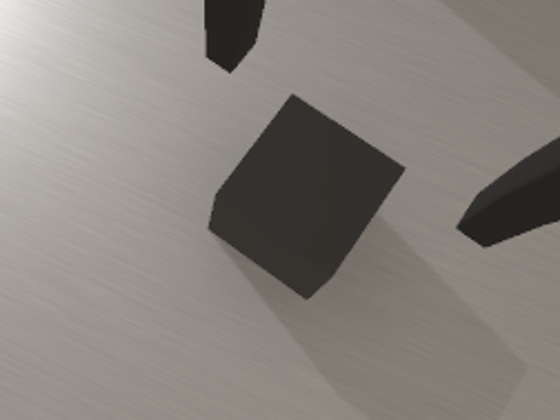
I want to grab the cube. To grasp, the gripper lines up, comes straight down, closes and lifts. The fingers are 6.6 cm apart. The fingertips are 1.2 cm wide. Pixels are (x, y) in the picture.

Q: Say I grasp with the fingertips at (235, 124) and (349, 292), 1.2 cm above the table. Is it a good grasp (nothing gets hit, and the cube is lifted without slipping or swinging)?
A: Yes.
